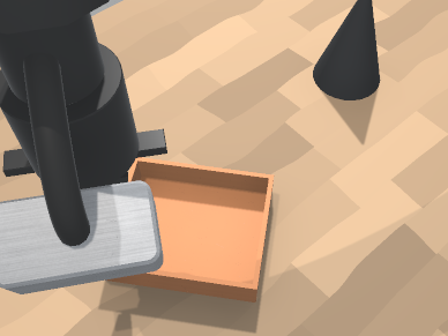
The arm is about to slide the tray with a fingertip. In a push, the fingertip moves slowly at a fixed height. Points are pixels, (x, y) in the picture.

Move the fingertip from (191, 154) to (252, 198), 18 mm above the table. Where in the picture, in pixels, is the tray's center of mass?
(192, 229)

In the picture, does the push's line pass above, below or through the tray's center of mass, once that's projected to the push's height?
Above it

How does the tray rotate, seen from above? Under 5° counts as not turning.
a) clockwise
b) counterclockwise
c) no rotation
a
